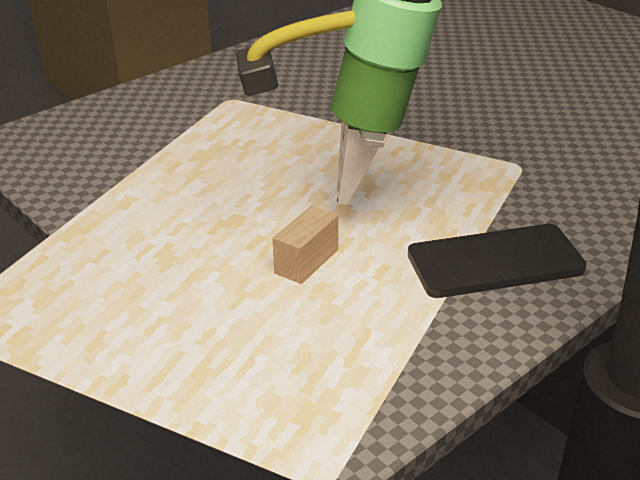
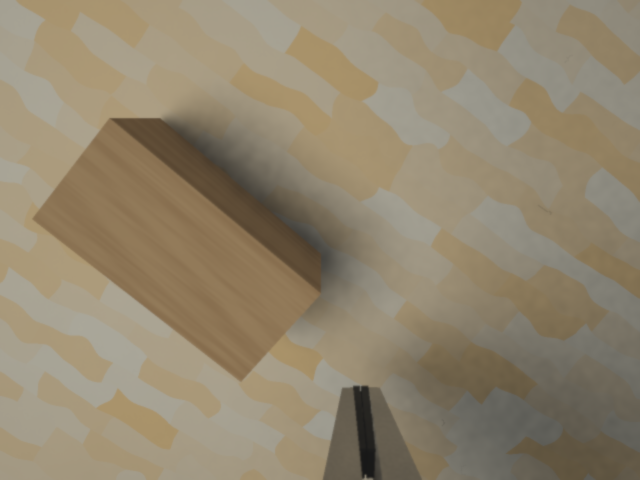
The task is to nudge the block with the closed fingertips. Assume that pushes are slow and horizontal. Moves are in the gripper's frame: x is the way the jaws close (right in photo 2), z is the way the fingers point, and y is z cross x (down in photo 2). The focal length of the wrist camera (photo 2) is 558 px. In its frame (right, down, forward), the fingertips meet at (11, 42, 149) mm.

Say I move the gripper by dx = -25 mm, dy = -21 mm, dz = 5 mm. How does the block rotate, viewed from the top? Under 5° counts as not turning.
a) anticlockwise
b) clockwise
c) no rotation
c

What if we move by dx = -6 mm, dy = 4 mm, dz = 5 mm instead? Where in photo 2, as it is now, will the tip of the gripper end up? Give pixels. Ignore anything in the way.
(335, 397)

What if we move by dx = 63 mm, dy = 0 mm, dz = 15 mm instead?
(571, 363)

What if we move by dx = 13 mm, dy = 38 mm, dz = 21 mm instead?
(391, 444)

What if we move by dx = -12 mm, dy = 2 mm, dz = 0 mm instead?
(315, 403)

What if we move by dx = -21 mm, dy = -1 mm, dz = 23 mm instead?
(286, 345)
